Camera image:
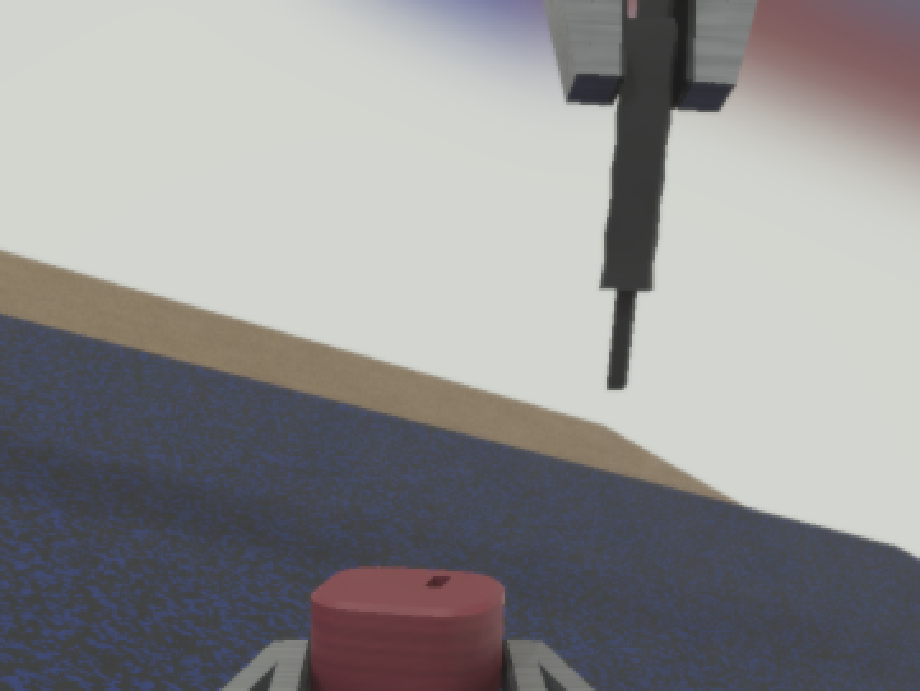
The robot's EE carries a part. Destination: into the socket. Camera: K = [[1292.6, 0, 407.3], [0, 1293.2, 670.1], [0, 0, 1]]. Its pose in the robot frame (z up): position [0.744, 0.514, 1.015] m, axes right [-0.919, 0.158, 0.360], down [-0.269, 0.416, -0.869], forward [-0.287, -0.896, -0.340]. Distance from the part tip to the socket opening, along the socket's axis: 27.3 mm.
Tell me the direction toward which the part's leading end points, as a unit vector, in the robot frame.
[-0.30, 0.11, -0.95]
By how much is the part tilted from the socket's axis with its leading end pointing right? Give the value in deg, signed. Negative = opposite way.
-2
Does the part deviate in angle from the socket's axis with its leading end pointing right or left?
left
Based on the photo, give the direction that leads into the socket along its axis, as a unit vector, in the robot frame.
[-0.33, 0.13, -0.94]
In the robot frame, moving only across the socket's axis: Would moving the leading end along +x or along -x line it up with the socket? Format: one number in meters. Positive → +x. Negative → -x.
0.017
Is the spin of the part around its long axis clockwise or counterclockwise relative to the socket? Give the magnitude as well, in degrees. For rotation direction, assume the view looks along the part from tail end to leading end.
clockwise, 2°
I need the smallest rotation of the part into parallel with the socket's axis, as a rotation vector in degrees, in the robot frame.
[1, 2, 0]
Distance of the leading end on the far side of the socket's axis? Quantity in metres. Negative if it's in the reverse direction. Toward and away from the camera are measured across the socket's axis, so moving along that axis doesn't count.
-0.009
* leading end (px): (616, 387)
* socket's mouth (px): (437, 581)
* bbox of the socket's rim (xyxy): [423, 575, 451, 588]
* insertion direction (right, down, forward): [-0.02, 0.95, 0.30]
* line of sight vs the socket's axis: 77°
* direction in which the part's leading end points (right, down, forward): [-0.05, 0.95, 0.31]
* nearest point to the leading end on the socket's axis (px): (442, 377)
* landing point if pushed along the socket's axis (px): (602, 603)
